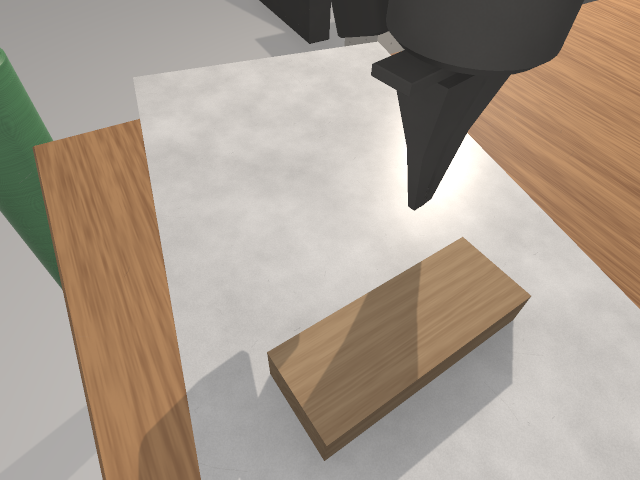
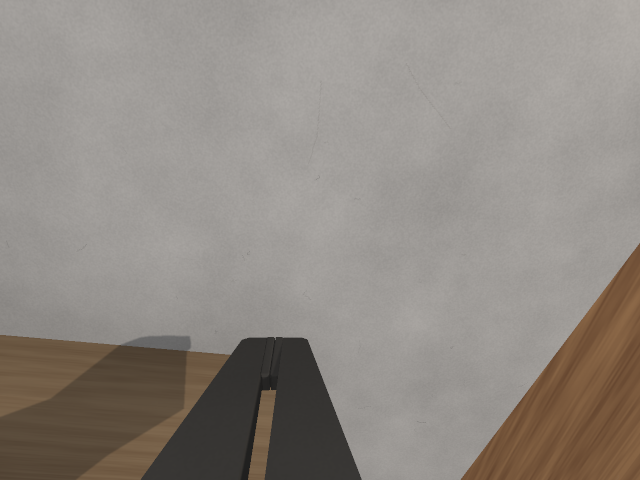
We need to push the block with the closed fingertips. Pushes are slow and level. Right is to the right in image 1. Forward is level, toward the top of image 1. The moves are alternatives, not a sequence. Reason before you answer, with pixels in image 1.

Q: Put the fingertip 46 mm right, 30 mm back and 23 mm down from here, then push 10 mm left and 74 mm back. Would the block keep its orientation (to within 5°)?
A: Center of mass: (402, 334)
Path: (489, 263) to (506, 372)
Looking along the push, its line passes 57 mm left of the center of mass.
Pushing on the left turns it clockwise.
Answer: No.

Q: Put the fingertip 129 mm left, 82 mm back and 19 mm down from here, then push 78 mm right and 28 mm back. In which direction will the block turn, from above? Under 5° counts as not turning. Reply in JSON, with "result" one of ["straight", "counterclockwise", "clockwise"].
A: Center of mass: (402, 334)
Path: (203, 327) to (345, 379)
Looking along the push, its line passes 36 mm right of the center of mass.
Pushing on the right turns it counterclockwise.
Answer: {"result": "counterclockwise"}

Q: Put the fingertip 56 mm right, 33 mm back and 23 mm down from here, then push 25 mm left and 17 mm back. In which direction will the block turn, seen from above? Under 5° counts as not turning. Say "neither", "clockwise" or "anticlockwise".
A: Center of mass: (402, 334)
Path: (505, 267) to (472, 289)
The line of the push goes through the center of mass.
That leaves almost no lever to turn it.
Answer: neither

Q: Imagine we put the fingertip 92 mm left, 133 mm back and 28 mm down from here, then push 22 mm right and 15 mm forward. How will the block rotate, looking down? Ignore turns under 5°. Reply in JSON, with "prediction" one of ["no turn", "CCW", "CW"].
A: Center of mass: (402, 334)
Path: (265, 430) to (310, 400)
Looking along the push, its line passes 1 mm left of the center of mass.
That leaves almost no lever to turn it.
Answer: {"prediction": "no turn"}

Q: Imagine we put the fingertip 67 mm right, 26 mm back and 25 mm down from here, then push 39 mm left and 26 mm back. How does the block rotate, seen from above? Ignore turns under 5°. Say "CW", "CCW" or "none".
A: Center of mass: (402, 334)
Path: (516, 260) to (468, 293)
The line of the push goes through the center of mass.
That leaves almost no lever to turn it.
Answer: none

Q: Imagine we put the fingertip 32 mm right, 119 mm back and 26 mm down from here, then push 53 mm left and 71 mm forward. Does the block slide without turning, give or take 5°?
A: Center of mass: (402, 334)
Path: (504, 402) to (389, 287)
Looking along the push, its line passes 19 mm right of the center of mass.
Pushing on the right turns it counterclockwise.
Answer: No.
